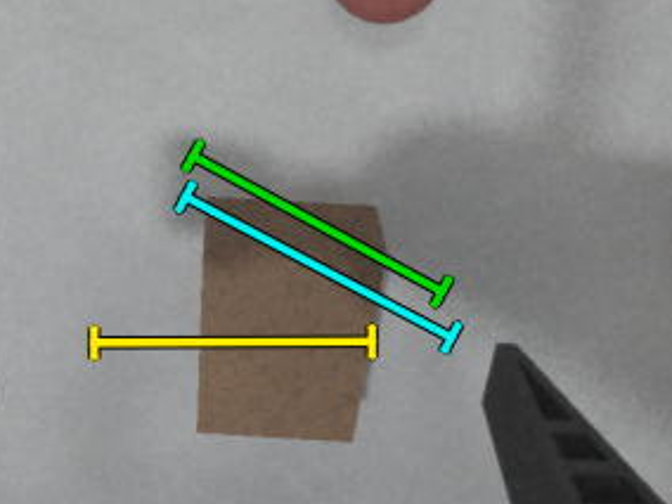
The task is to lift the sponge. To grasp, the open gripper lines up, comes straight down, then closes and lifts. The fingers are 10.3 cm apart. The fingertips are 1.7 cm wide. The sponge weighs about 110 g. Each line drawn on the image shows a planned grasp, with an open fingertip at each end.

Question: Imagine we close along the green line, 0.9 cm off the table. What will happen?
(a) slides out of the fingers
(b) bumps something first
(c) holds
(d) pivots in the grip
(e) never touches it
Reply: a
